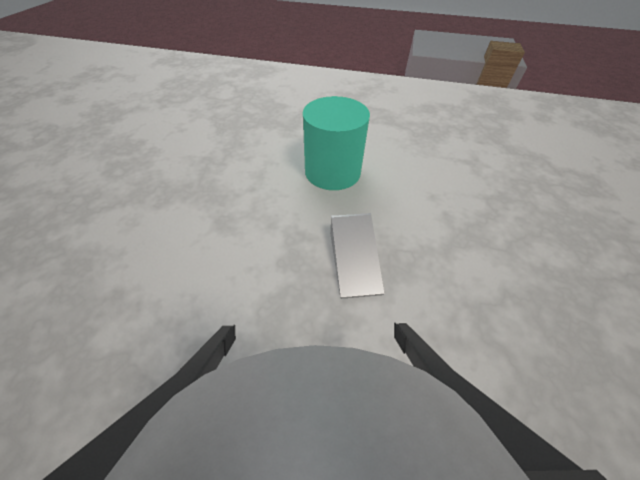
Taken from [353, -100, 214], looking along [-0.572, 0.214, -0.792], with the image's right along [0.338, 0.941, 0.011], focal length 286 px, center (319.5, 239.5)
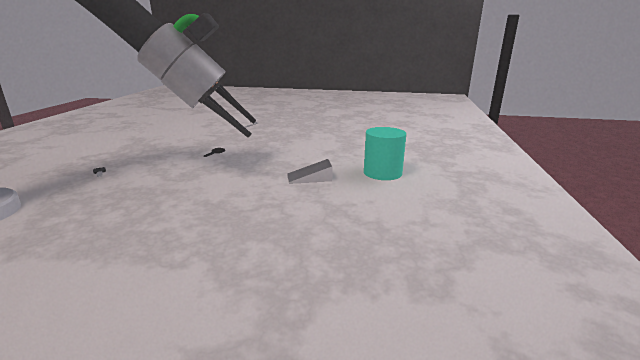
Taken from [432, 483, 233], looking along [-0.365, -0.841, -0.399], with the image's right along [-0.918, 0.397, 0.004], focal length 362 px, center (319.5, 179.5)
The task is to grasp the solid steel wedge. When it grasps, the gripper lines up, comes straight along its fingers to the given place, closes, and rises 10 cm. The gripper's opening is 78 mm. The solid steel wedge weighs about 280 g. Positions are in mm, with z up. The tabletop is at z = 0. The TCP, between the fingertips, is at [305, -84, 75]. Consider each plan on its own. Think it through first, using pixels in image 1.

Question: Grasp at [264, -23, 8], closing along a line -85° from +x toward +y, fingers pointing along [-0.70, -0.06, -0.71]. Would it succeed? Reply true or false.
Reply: Open fingertips: [326, 306] and [410, 271]
Their height above the table: 8 mm
Way in: clear.
Between the pads: nothing. They close 2 mm short of it.
Answer: false

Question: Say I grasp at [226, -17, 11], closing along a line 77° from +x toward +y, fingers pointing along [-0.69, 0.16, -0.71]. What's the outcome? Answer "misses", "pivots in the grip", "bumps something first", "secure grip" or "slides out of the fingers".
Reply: Open fingertips: [313, 252] and [401, 244]
Their height above the table: 11 mm
Way in: clear.
The fingers overlap it by 7 mm from their tips.
Width at the pads: 35 mm
Once gripped, the pads press on it head-on.
Weight: about 280 g
Center of mass: [354, 247]
The pads can hold that.
Answer: secure grip

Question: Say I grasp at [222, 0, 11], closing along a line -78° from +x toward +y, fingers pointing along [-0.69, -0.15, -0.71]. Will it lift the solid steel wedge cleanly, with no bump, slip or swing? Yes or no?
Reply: Open fingertips: [337, 258] and [406, 222]
Their height above the table: 11 mm
Way in: a finger hits the solid steel wedge at [340, 263].
Answer: No

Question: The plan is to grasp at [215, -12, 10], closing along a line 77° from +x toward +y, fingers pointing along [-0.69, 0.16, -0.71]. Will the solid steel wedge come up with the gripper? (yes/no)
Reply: Open fingertips: [314, 241] and [399, 234]
Their height above the table: 10 mm
Way in: clear.
The fingers overlap it by 13 mm from their tips.
Width at the pads: 35 mm
Once gripped, the pads press on it head-on.
Weight: about 280 g
Center of mass: [354, 247]
The pads can hold that.
Answer: yes

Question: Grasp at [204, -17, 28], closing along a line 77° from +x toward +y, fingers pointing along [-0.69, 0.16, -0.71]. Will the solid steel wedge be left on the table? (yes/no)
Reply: Open fingertips: [304, 221] and [392, 214]
Their height above the table: 28 mm
Way in: clear.
Between the pads: nothing. They close 3 mm short of it.
Answer: yes
